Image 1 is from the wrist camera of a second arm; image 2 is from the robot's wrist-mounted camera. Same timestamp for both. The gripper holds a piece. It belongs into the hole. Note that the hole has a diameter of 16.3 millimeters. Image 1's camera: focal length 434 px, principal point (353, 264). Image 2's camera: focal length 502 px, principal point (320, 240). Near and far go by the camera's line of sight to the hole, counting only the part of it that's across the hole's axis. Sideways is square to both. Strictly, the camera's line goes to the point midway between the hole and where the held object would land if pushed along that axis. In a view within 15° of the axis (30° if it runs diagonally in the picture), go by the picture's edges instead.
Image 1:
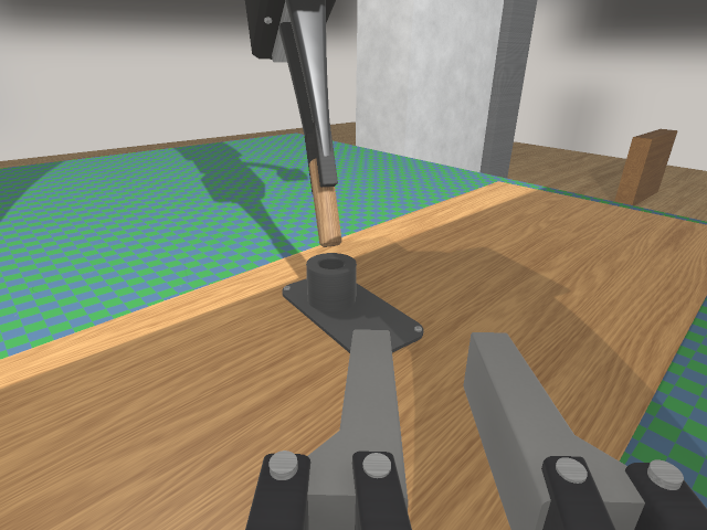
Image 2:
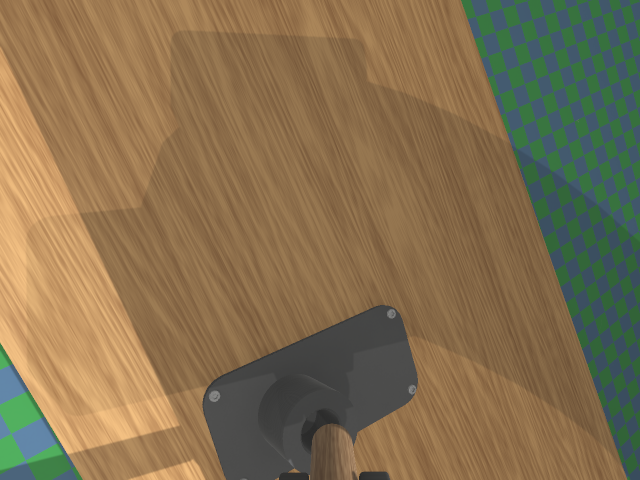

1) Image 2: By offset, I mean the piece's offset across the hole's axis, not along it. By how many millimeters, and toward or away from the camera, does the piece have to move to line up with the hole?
1.5 mm away from the camera.

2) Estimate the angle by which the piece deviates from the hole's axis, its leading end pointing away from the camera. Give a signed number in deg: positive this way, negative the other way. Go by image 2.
22.1

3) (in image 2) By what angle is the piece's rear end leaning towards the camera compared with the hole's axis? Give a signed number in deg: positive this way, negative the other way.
22.1
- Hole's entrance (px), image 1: (331, 263)
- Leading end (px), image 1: (331, 246)
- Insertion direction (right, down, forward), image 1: [-0.01, 0.90, 0.43]
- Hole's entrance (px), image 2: (321, 432)
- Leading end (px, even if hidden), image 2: (332, 441)
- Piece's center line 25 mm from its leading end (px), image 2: (333, 473)
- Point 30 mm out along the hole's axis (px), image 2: (364, 462)
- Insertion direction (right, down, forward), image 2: [-0.45, 0.01, 0.89]
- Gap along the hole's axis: 11.0 mm
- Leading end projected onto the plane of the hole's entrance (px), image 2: (318, 431)
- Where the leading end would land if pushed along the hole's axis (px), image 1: (331, 262)
